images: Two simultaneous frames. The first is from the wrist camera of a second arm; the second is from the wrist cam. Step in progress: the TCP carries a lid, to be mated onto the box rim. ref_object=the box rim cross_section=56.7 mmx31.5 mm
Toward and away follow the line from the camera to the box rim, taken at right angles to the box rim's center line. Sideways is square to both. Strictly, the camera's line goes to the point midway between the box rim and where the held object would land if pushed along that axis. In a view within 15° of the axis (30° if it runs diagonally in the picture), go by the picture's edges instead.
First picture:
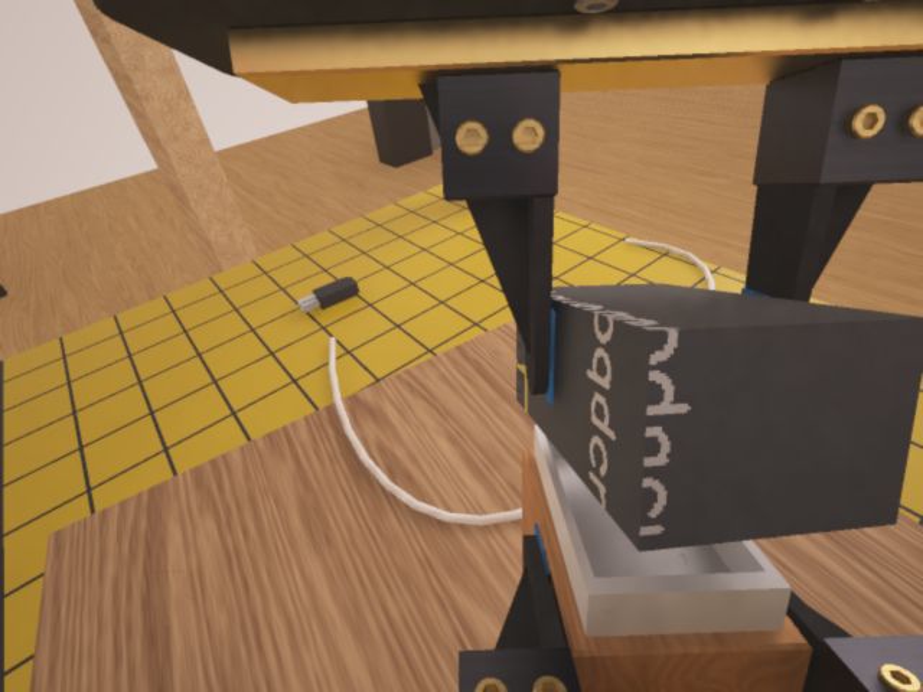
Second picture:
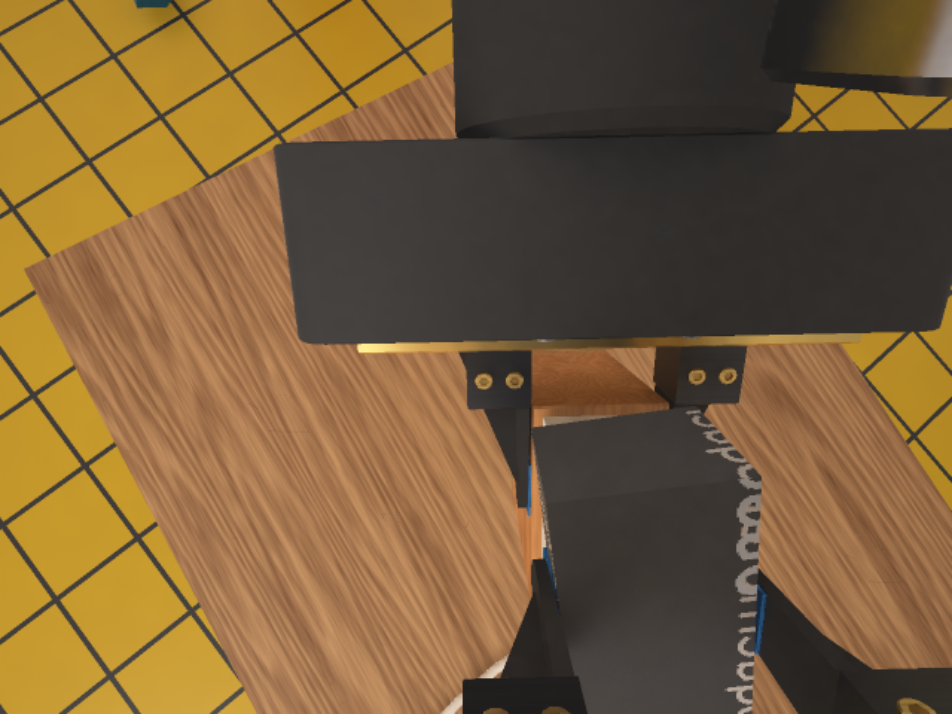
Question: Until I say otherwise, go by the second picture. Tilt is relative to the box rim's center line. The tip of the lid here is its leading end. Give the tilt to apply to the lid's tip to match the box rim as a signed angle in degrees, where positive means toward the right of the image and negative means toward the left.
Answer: -4°

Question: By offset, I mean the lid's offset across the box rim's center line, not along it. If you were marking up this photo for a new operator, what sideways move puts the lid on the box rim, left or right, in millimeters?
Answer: Left, 3 mm

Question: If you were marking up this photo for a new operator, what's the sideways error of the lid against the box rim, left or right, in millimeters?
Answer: Right, 3 mm

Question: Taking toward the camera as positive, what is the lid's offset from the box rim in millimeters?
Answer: 7 mm

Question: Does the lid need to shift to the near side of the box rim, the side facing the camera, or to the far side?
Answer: far

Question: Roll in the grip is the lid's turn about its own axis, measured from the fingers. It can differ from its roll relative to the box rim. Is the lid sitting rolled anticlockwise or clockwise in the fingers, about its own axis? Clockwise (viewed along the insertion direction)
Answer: Anticlockwise

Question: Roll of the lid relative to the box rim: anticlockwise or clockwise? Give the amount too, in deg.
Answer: 8° anticlockwise

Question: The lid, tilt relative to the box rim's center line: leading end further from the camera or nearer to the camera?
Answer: Nearer

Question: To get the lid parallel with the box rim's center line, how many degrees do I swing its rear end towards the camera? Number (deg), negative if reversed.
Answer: 6

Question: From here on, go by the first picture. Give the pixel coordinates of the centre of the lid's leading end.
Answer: [649, 444]

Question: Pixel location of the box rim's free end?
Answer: [629, 484]

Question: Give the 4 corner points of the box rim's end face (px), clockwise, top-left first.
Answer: [534, 424], [652, 420], [791, 587], [588, 594]

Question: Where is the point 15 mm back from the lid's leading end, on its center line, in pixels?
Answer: [654, 367]

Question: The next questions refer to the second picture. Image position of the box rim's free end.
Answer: [604, 526]

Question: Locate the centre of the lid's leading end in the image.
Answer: [619, 529]

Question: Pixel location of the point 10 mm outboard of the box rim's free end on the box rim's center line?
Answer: [615, 548]

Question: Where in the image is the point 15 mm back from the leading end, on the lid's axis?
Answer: [638, 577]

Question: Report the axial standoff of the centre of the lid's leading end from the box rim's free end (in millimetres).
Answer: 14

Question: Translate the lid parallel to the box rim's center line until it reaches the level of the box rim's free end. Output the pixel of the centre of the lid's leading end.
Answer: [604, 500]

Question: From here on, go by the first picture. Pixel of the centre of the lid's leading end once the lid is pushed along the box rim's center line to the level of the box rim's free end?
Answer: [643, 507]
